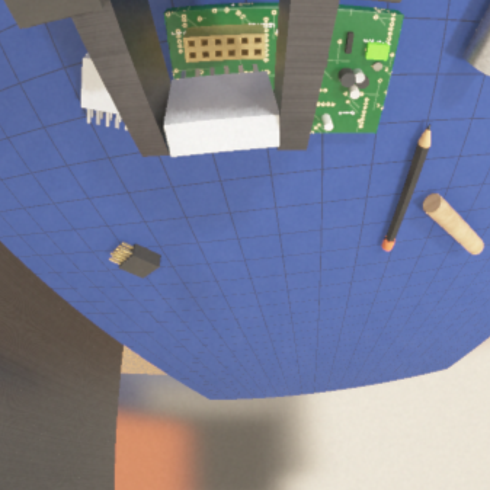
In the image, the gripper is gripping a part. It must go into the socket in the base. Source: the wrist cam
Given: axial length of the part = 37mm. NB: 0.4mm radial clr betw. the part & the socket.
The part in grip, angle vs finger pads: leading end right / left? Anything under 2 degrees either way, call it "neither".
left

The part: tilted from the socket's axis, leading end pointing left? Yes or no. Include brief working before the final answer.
Leading end at [219, 74]
30 mm back along its center line: [222, 121]
If it were straight, that would be at [214, 123]
The difference has a component of 8.1 px right
At about 3.4 px/mm, that's 8.1 / 3.4 = 2.4 mm
Its rear end leans asin(2.4 / 30) = 5° that way, so its leading end points left
Answer: yes

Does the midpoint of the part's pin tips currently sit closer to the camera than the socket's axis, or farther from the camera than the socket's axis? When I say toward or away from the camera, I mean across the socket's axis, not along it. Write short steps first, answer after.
Leading end at [219, 74], socket at [224, 47]
Gap along the axis ≈ 12.6 mm
Pushed straight in, it lands at [221, 59]
Its miss has a component of 12.5 px farther from the camera
Scale that way ≈ 2.29 px/mm
Offset = 12.5 / 2.29 = 5.5 mm
Answer: farther

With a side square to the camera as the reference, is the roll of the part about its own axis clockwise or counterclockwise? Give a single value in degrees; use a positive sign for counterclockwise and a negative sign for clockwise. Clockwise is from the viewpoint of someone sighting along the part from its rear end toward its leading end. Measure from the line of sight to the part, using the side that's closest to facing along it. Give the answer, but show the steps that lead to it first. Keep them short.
Across its leading end, its midline runs from [182, 78] to [256, 72]
Square to the camera, that would run from [182, 77] to [256, 72]
So it's rolled about 1° counterclockwise
Answer: 1

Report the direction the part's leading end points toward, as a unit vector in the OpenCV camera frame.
[-0.15, -0.74, 0.65]
